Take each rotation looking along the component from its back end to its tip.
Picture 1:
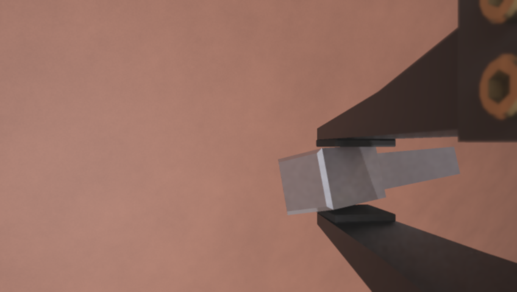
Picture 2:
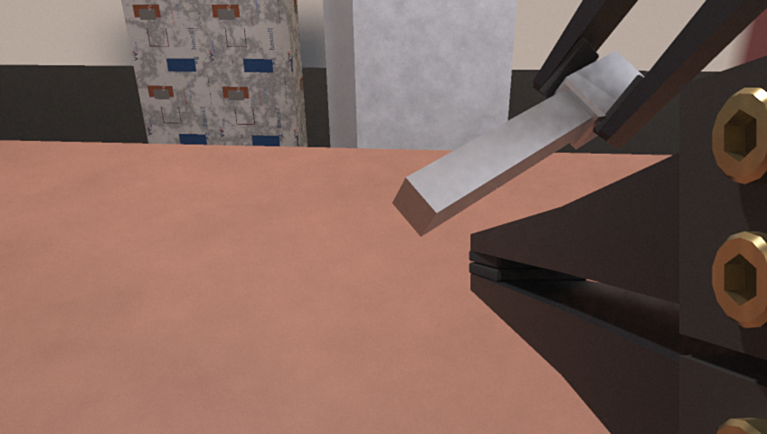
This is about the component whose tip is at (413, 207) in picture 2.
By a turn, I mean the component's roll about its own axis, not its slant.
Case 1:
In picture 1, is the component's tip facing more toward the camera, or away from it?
Away

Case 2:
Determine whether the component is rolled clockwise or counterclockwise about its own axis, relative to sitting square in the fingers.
Counterclockwise
